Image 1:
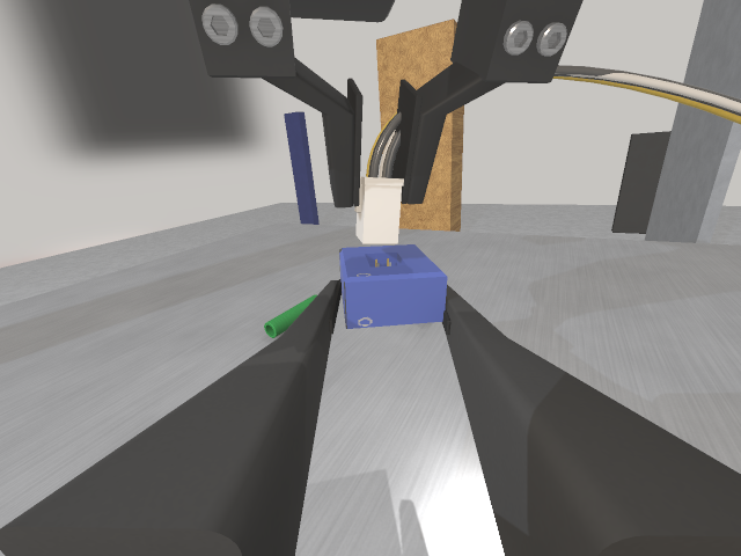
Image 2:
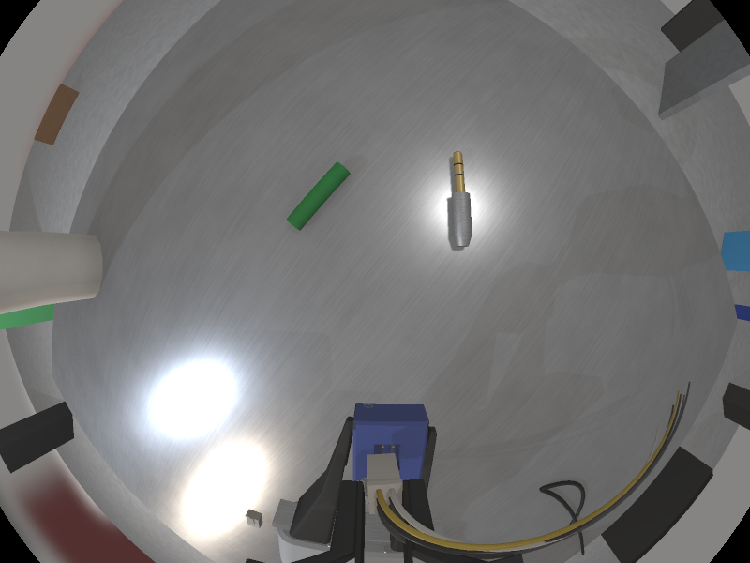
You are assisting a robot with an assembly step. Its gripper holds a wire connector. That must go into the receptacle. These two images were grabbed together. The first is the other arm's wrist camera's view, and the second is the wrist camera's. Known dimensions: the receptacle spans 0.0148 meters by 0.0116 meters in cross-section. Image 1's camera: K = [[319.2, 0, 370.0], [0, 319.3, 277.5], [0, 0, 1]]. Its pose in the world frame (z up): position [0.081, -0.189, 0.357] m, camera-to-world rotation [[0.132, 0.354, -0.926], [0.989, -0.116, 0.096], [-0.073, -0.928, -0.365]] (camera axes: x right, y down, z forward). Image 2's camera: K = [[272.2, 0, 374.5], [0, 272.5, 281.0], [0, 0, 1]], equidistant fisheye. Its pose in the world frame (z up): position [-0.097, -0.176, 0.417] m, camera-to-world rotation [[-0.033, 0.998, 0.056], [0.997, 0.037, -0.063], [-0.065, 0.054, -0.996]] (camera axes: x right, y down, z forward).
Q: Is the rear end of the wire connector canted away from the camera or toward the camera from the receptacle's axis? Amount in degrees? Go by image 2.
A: 2.2° toward

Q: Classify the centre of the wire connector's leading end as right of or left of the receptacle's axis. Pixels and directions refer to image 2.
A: Left

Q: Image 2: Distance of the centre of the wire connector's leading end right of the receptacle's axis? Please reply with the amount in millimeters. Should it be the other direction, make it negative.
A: -2.9
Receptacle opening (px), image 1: (384, 259)
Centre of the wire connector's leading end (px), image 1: (375, 240)
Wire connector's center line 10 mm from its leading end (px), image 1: (377, 208)
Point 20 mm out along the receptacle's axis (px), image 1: (384, 197)
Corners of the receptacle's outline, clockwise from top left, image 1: (364, 253), (397, 252), (406, 265), (370, 267)
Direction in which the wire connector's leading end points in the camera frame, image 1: [-0.04, 0.95, 0.30]
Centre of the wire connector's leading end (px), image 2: (380, 466)
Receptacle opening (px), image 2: (387, 457)
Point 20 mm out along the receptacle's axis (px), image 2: (389, 490)
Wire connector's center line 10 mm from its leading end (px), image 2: (383, 482)
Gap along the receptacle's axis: 6.5 mm
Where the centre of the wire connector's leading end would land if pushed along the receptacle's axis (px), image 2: (380, 457)
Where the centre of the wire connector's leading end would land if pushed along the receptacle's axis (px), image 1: (375, 259)
